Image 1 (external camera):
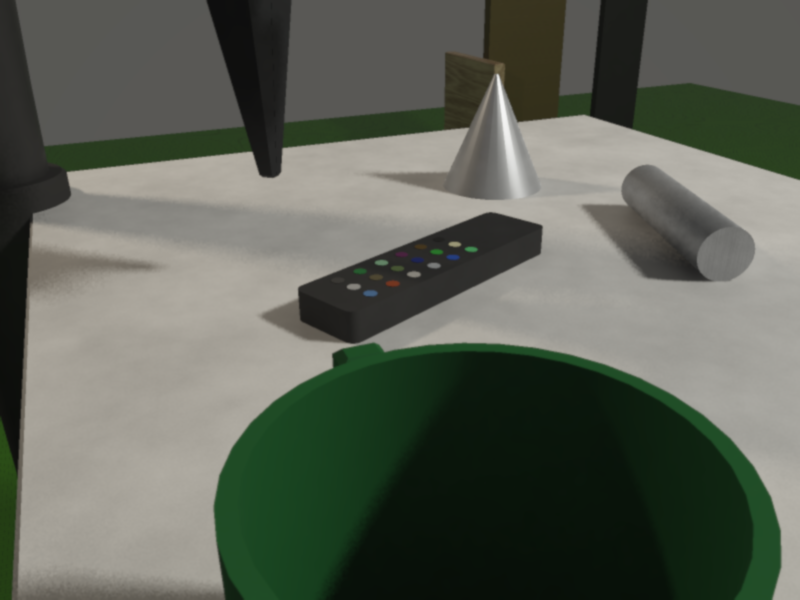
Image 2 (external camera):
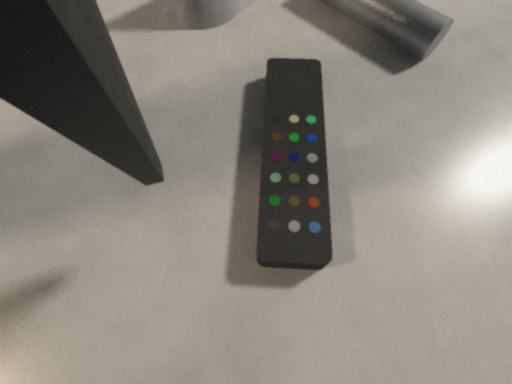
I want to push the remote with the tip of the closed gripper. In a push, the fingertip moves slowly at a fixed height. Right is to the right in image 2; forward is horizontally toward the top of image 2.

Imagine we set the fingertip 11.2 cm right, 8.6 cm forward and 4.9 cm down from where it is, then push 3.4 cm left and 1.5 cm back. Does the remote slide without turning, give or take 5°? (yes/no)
no
